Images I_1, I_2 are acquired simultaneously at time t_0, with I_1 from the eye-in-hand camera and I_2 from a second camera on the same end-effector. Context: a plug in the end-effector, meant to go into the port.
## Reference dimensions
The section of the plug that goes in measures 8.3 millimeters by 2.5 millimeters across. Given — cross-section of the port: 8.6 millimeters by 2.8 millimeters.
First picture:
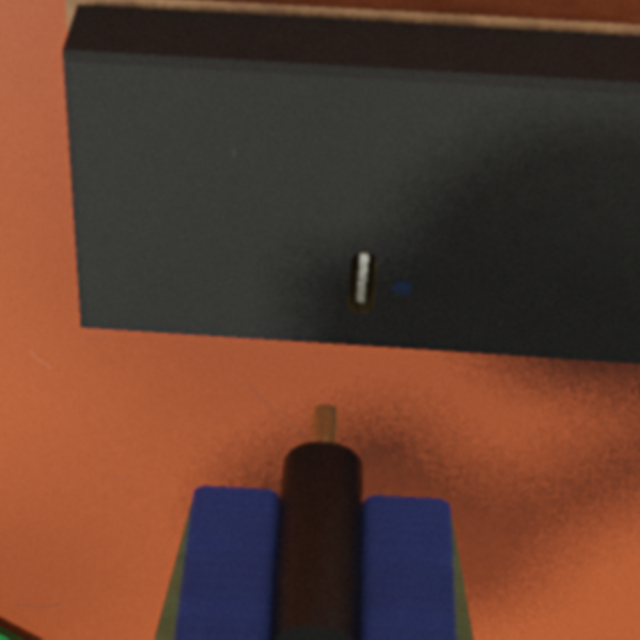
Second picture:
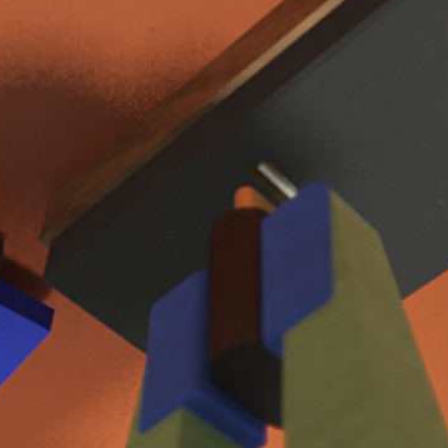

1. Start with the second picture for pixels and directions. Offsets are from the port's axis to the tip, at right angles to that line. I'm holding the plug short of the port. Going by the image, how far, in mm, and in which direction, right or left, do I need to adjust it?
1.7 mm, right
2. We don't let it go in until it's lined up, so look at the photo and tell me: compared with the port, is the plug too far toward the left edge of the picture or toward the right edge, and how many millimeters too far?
Toward the left edge, 1.7 mm
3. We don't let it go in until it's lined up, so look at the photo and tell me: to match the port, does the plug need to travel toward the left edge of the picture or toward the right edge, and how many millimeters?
Toward the right edge, 1.7 mm
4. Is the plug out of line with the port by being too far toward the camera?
Yes
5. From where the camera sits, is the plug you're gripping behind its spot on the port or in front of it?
In front
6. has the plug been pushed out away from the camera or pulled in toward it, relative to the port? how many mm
pulled in toward the camera, 7.0 mm
